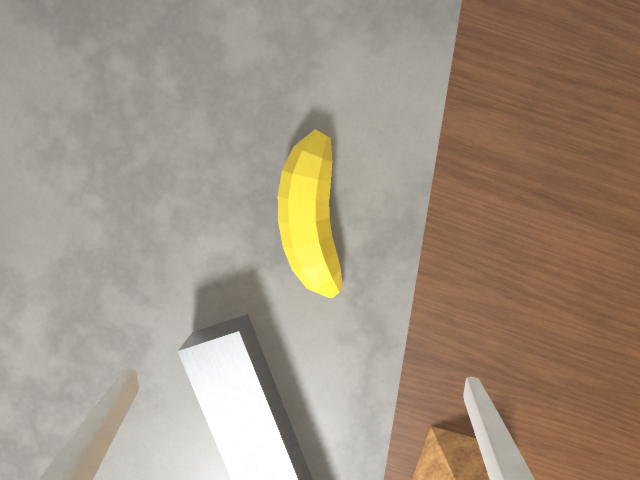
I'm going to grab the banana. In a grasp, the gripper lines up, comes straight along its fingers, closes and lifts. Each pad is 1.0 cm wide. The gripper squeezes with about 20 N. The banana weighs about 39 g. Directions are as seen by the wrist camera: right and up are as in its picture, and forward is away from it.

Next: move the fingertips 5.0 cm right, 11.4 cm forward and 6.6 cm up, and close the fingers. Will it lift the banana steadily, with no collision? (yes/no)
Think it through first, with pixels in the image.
Open fingertips: [300, 205] and [492, 208]
Their height above the table: 1.2 cm
Way in: a finger hits the banana at [295, 221].
Answer: no

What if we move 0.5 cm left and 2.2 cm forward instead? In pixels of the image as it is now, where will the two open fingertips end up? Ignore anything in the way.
[145, 362] and [433, 368]

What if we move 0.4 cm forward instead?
[141, 375] and [461, 383]

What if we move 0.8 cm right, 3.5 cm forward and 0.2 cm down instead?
[188, 358] and [458, 364]

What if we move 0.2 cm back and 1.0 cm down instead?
[134, 410] and [466, 418]

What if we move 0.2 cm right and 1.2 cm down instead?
[143, 415] and [470, 424]

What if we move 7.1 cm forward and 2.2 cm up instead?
[193, 290] and [419, 295]
